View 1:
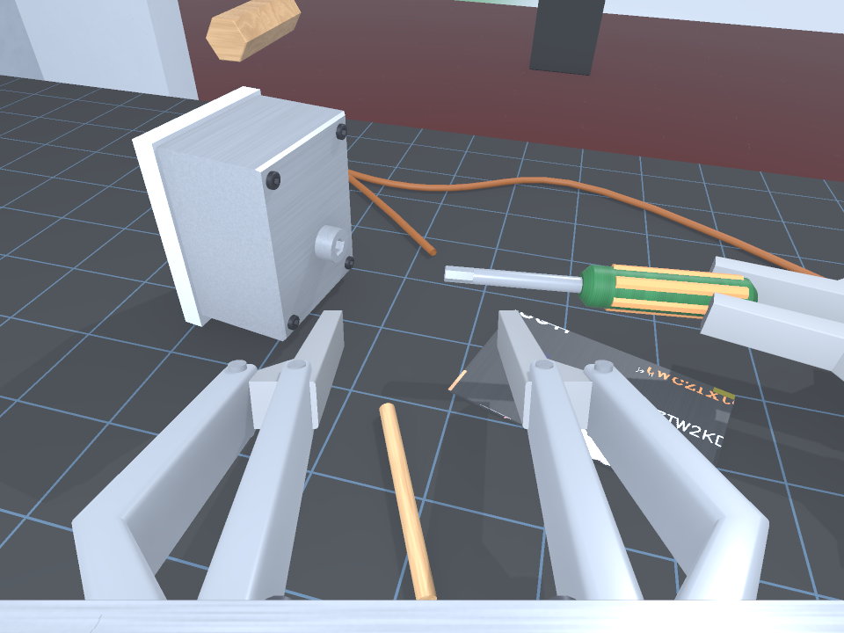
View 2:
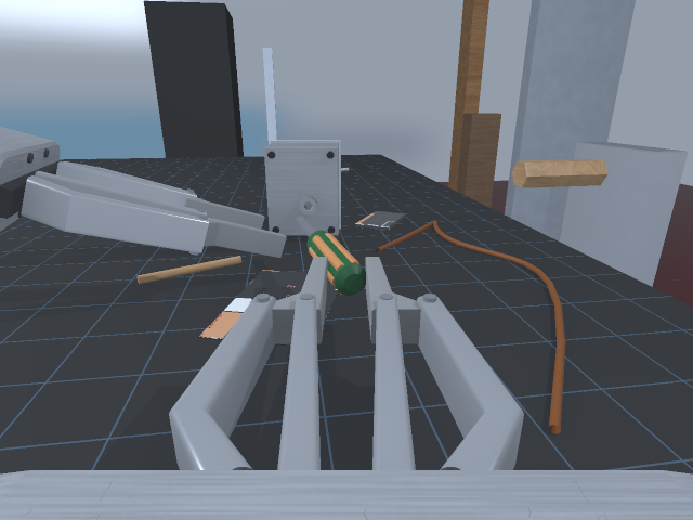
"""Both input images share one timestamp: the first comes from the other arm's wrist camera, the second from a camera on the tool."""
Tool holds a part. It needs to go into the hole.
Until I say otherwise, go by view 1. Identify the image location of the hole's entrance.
(339, 246)

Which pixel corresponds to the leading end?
(444, 273)

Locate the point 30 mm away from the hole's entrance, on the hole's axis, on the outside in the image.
(413, 265)

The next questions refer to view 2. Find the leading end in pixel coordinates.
(300, 219)

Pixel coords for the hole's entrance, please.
(308, 206)

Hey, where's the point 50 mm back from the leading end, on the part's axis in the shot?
(319, 243)

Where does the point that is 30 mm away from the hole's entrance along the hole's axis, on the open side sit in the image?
(304, 216)

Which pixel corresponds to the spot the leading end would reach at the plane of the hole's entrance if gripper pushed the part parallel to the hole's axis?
(305, 205)

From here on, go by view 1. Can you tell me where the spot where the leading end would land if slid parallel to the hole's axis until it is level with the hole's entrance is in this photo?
(337, 245)

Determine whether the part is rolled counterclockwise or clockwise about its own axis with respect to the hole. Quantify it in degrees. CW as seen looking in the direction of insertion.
Can't tell exactly from this view: somewhere between 17° clockwise and 12° counterclockwise. A closer look or another angle would help.

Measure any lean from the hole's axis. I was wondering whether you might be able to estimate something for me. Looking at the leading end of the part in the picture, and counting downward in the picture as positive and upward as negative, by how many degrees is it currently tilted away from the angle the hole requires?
+10°

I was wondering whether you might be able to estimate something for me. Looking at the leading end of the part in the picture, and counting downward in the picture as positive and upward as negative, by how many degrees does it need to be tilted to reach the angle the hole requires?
-10°

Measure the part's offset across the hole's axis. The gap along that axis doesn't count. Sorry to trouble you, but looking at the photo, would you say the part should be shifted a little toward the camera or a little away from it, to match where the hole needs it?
away

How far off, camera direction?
2.0 mm too close to the camera.

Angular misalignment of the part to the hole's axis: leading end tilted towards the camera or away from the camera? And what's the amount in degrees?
Towards, 15°

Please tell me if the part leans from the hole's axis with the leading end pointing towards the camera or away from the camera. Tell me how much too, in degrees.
Towards, 15°

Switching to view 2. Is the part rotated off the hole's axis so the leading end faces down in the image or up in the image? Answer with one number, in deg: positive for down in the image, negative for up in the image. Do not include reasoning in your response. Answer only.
-1
